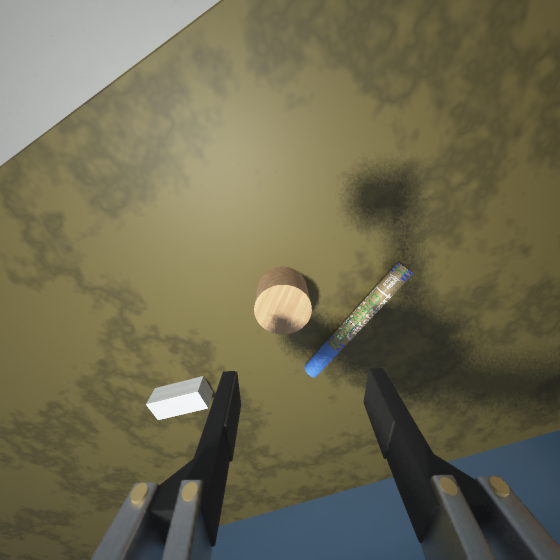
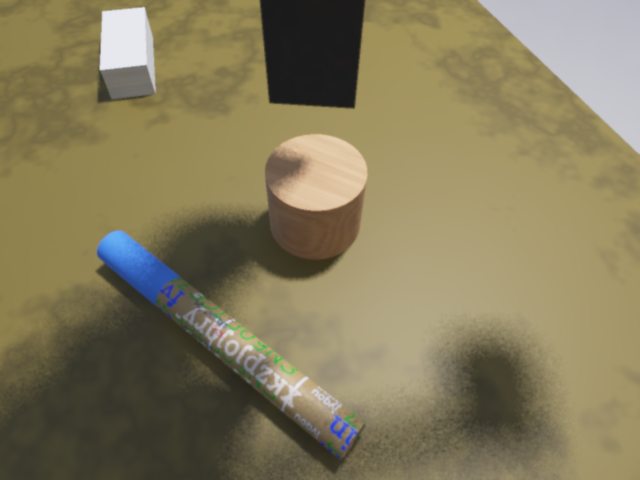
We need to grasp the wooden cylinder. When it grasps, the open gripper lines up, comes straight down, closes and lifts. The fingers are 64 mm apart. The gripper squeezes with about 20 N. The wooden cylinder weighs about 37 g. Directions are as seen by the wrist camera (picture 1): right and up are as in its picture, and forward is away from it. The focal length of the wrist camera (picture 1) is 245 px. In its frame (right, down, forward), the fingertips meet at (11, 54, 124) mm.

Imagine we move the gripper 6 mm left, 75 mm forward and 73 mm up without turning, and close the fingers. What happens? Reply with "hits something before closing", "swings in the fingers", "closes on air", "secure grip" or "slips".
closes on air

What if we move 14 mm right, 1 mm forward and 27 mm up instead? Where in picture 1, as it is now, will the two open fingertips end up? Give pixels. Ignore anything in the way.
(267, 333) and (393, 331)

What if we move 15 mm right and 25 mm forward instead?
(270, 370) and (375, 368)

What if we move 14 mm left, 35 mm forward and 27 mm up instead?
(227, 323) and (325, 321)

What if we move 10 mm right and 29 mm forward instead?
(263, 367) and (365, 365)

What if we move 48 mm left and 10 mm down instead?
(143, 407) and (270, 404)

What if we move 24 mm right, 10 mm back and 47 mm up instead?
(286, 297) and (424, 295)

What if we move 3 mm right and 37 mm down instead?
(246, 462) and (372, 459)

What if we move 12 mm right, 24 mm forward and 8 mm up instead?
(265, 357) and (371, 355)
